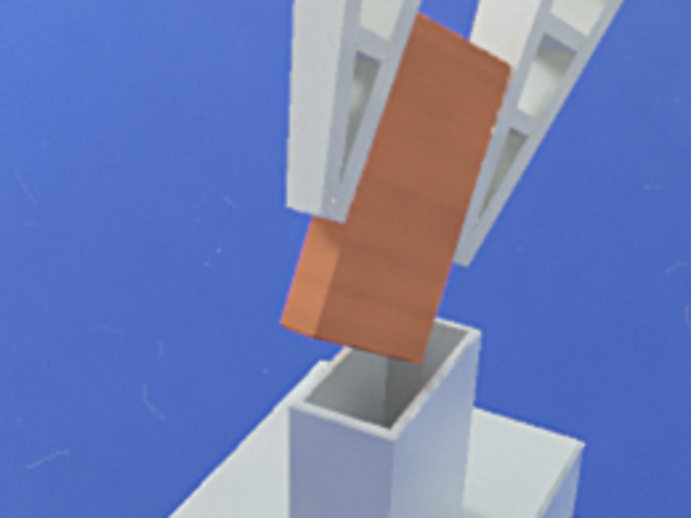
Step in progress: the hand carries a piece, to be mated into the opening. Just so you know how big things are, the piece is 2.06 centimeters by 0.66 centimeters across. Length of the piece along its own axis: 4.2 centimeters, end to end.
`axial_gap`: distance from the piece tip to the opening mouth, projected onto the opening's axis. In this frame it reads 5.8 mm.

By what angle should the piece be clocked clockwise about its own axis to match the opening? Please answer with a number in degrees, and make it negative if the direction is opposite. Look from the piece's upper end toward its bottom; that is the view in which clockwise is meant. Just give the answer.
-24
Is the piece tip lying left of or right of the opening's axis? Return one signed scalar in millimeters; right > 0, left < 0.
-5.2
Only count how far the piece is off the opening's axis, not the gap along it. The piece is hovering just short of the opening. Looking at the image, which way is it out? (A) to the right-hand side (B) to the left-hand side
B
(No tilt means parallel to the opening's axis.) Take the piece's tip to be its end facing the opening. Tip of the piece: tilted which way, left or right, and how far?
14° to the left
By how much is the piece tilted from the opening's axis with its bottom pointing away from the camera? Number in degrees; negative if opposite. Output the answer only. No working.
-31
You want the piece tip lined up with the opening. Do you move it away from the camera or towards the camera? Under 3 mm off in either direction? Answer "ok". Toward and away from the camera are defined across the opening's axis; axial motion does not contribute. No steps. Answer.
away
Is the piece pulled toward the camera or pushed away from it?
pulled
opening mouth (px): (390, 364)
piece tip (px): (352, 347)
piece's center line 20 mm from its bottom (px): (396, 200)
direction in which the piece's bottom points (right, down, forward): [-0.29, 0.96, 0.03]
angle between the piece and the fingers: 0°
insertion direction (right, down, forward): [-0.06, 0.84, 0.54]
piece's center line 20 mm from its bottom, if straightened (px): (357, 210)
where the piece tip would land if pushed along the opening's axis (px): (350, 382)
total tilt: 34°
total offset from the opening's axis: 7.0 mm
